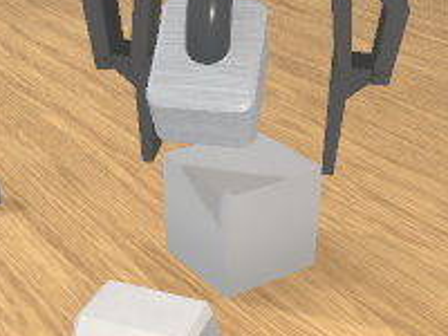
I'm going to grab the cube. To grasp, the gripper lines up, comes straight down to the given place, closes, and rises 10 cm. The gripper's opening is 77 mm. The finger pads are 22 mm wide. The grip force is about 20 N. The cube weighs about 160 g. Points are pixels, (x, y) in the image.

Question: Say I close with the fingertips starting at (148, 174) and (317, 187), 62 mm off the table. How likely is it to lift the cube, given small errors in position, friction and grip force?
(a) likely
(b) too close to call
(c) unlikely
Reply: c
